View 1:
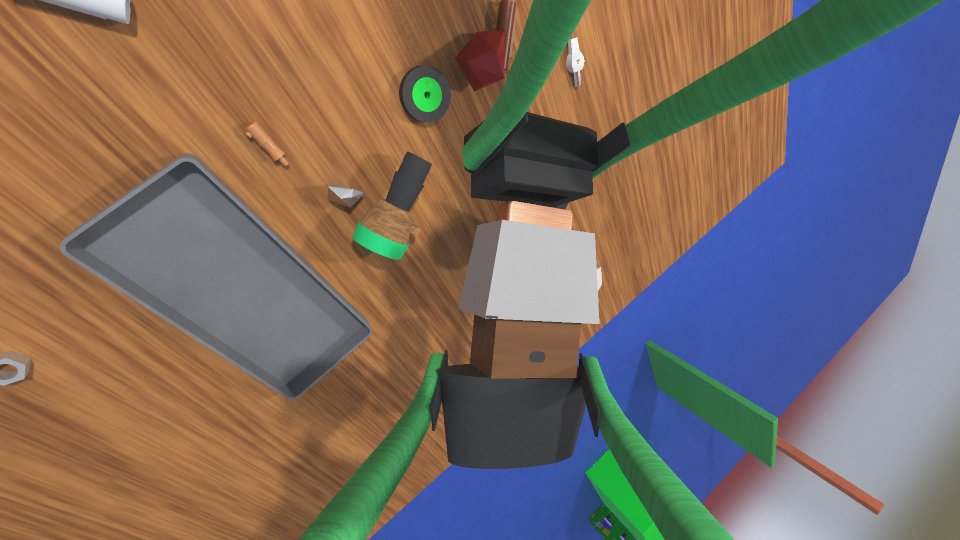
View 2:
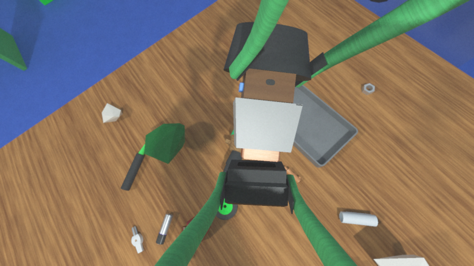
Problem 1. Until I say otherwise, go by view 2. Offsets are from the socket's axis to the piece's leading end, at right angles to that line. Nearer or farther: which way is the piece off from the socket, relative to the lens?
Nearer
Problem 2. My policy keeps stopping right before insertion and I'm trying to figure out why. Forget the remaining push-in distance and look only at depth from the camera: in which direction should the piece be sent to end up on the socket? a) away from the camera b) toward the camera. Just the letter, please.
a
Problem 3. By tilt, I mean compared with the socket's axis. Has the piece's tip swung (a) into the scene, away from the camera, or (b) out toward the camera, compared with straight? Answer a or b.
b
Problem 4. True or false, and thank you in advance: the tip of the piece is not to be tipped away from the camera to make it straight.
False
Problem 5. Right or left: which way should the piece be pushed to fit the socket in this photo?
It should be pushed to the left.
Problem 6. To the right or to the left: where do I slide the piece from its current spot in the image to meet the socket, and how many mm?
To the left, 1.9 mm
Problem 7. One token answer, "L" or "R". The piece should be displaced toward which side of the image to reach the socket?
L
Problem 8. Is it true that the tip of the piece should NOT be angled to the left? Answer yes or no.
yes
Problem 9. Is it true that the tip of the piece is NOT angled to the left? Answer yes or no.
no
